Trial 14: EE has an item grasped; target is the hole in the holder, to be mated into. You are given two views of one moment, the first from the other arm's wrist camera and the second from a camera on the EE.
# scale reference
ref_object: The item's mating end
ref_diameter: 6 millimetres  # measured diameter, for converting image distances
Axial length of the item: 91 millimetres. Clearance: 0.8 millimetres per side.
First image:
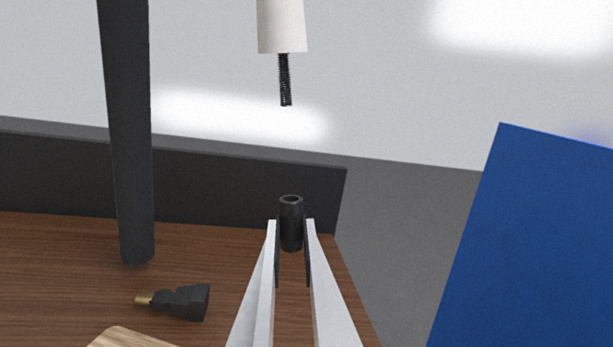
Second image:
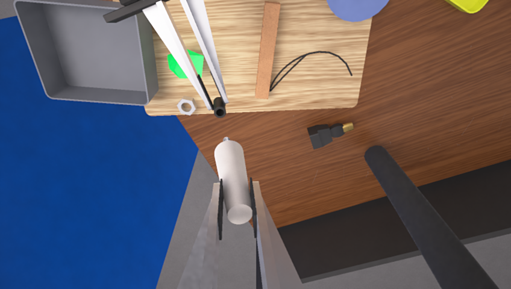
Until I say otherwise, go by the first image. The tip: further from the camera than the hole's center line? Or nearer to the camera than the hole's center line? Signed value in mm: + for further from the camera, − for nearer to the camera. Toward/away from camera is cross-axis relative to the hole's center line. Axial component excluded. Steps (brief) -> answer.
The first image: tip at [286, 105], hole at [290, 198]
The second image: tip at [226, 140], hole at [220, 112]
Let g be the gap along the axis, d the offset away from the first image's camera, and s the offset to the right in the first image
s ≈ -1.2 mm
In the first image it looks 42.5 mm out along the axis: 0.93 g + 0.36 d = 42.5
In the second image it looks 22.8 mm out along the axis: 0.42 g + 0.87 d + 0.28 s = 22.8
Solving: g = 43.5 mm, d = 5.6 mm
Answer: 5.6
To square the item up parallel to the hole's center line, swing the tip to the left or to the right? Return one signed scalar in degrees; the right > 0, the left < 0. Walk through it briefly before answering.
Tip at [286, 105]
30 mm back along its center line: [281, 35]
If it were straight, that would be at [284, 35]
The difference has a component of 3.1 px to the left
At about 2.33 px/mm, that's 3.1 / 2.33 = 1.3 mm
Its tail end leans asin(1.3 / 30) = 2° that way, so its tip points to the right
Answer: -2
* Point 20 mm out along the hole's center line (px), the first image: [290, 158]
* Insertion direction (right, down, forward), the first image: [0.00, 0.96, 0.29]
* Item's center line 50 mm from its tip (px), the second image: [232, 172]
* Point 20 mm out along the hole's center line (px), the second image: [221, 122]
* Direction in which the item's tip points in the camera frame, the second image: [-0.17, -0.44, 0.88]
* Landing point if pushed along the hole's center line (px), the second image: [223, 117]
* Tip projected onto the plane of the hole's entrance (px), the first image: [288, 194]
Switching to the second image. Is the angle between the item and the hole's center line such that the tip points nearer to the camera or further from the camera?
Further
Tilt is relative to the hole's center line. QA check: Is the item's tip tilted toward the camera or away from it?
The tip is tilted 5° away from the camera.
